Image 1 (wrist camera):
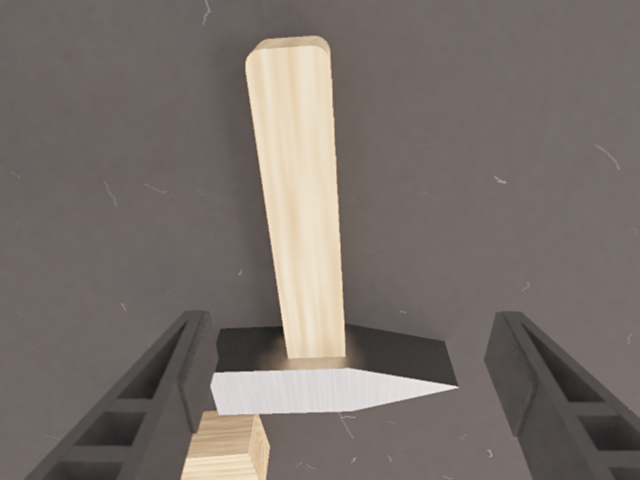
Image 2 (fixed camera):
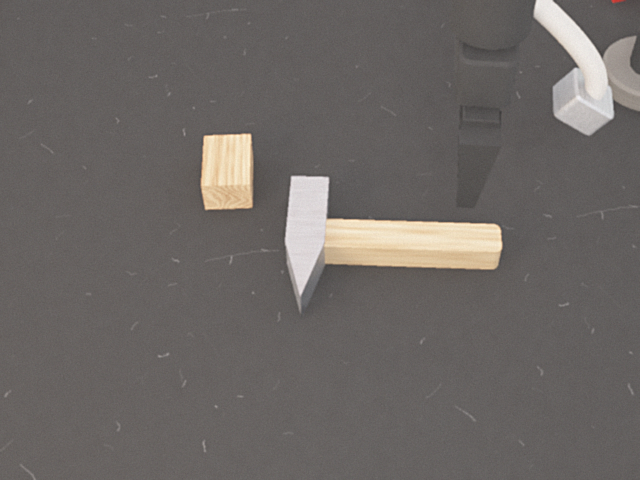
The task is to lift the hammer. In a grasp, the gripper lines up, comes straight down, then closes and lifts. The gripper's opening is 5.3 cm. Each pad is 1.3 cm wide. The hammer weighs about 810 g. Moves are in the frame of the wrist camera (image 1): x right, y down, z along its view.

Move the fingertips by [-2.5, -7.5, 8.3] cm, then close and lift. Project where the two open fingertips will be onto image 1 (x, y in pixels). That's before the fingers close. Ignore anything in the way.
[200, 90] and [340, 89]

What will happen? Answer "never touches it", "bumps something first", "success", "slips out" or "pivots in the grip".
pivots in the grip
